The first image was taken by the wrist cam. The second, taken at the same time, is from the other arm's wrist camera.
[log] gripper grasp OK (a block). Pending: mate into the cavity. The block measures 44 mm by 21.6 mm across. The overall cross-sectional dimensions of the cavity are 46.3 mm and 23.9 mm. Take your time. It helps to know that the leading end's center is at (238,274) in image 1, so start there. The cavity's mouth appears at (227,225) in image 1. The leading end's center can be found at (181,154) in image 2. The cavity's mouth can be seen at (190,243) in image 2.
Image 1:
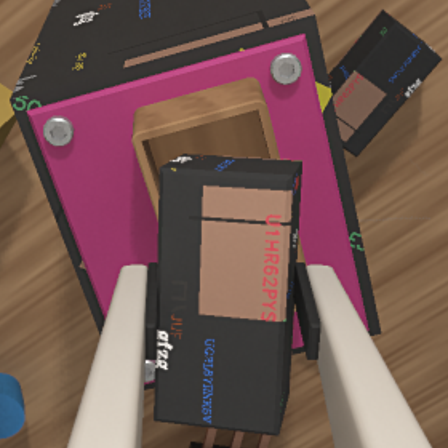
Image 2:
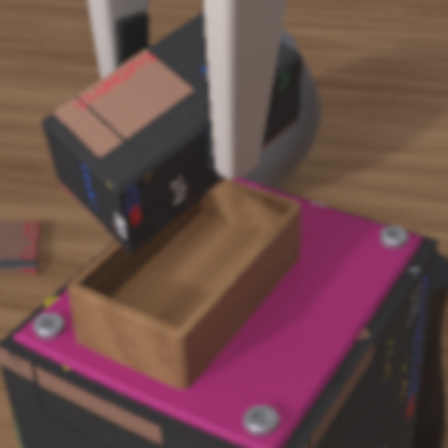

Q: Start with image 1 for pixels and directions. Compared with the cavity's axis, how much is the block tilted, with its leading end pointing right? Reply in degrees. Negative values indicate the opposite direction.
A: 11
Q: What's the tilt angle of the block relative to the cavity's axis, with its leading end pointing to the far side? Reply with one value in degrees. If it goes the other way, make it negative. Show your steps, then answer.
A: Leading end at (238,274)
20 mm back along its center line: (219,304)
If it were straight, that would be at (248,335)
The difference has a component of 30.4 px to the near side
At about 5.09 px/mm, that's 30.4 / 5.09 = 6.0 mm
Its back end leans asin(6.0 / 20) = 17° that way, so its leading end points to the far side
=> 17
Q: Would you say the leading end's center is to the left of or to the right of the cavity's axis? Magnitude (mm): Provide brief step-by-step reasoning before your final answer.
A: Leading end at (238,274), cavity at (227,225)
Gap along the axis ≈ 22.1 mm
Pushed straight in, it lands at (229,220)
Its miss has a component of 2.2 px right
Scale that way ≈ 4.8 px/mm
Offset = 2.2 / 4.8 = 0.5 mm
=> 0.5 mm right
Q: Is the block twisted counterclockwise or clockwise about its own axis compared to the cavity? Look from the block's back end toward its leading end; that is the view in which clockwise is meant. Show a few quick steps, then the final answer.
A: Across its leading end, its midline runs from (185,269) to (291,278)
Matched to the cavity, that would run from (187,283) to (290,264)
So it's rolled about 16° clockwise
=> Clockwise
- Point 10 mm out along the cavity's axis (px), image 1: (231,248)
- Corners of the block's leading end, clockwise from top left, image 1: (189,158), (298,164), (285,387), (182,376)
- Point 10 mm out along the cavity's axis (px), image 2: (188,203)
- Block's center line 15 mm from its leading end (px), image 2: (175,104)
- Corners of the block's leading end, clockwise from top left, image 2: (65,185), (225,70), (293,123), (132,251)
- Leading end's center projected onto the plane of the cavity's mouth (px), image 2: (185,245)
